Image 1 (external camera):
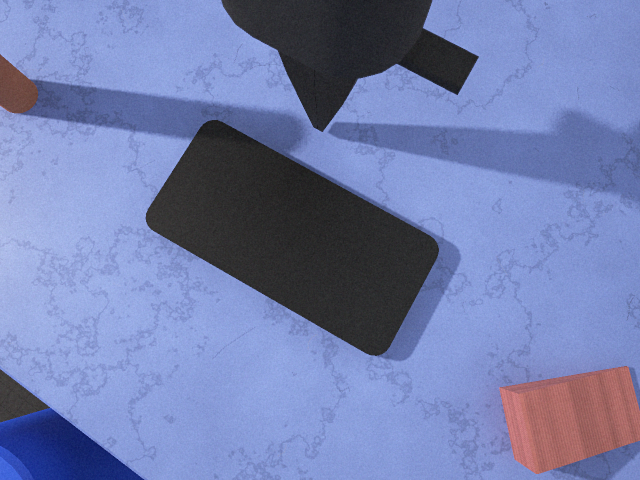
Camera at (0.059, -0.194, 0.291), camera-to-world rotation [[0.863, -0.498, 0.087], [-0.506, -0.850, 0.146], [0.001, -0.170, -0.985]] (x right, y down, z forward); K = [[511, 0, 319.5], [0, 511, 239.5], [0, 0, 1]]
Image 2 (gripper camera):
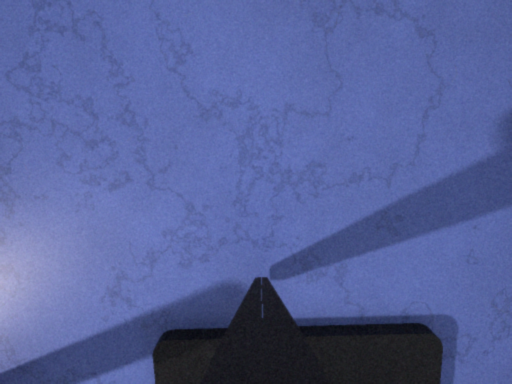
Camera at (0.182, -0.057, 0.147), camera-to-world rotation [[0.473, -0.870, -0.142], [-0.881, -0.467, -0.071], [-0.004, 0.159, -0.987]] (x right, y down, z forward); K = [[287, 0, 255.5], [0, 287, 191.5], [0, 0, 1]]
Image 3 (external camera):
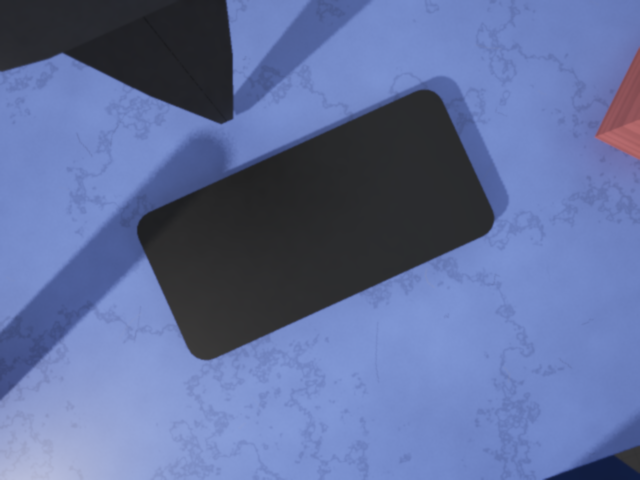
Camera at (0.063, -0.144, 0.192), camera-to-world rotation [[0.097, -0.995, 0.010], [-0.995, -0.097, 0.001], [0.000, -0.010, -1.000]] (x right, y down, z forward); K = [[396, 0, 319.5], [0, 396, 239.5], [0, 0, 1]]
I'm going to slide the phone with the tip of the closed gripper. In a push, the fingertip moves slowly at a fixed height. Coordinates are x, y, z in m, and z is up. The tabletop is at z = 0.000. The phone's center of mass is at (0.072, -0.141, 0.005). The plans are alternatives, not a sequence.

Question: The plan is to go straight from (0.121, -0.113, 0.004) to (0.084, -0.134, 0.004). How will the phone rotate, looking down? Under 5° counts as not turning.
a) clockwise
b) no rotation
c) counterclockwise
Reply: b

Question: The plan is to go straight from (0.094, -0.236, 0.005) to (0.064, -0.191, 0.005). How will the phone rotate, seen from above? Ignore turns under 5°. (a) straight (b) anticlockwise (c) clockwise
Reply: c

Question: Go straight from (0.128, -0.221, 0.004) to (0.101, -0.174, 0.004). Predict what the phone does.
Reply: It slides along with almost no turn.

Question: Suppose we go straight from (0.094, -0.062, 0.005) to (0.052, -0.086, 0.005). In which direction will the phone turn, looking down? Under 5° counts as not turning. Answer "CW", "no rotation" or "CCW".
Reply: CCW

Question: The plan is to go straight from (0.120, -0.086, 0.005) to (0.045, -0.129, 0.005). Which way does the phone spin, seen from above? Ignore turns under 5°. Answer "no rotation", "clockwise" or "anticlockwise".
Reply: anticlockwise

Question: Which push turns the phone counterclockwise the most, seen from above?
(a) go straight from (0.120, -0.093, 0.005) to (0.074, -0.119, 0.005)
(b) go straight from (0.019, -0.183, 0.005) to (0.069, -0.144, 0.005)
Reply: (a)

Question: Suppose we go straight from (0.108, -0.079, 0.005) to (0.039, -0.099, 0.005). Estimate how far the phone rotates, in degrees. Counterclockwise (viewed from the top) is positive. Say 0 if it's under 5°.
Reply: 29

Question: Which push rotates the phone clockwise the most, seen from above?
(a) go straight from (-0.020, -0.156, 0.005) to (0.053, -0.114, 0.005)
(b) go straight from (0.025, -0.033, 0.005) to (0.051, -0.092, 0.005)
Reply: (a)
